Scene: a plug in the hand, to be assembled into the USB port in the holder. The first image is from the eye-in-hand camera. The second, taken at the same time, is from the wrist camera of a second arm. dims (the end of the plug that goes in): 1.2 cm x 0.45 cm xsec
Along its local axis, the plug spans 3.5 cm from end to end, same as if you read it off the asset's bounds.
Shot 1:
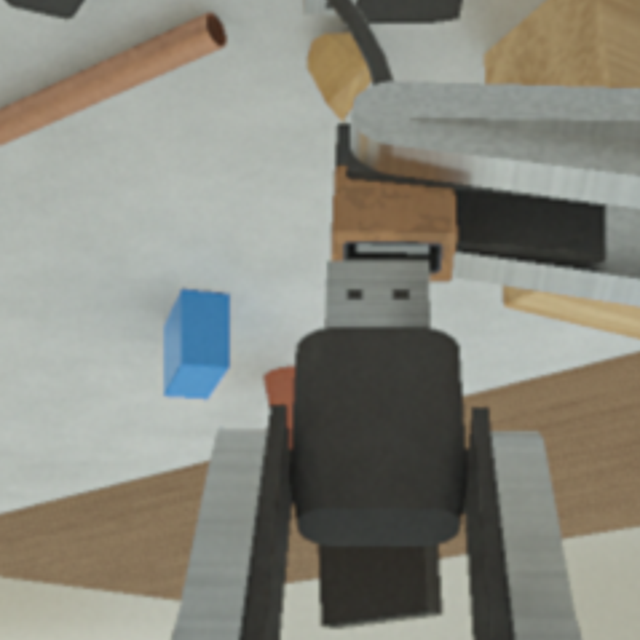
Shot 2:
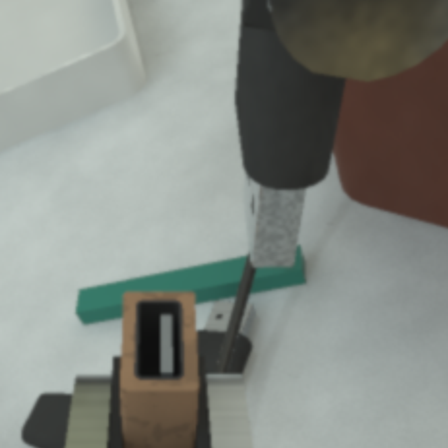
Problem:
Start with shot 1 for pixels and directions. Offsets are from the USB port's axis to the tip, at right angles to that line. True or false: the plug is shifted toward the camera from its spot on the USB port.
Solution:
True
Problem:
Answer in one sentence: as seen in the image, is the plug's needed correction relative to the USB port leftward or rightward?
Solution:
Its needed correction is rightward.
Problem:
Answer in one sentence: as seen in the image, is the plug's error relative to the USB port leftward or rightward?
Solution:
Its error is leftward.
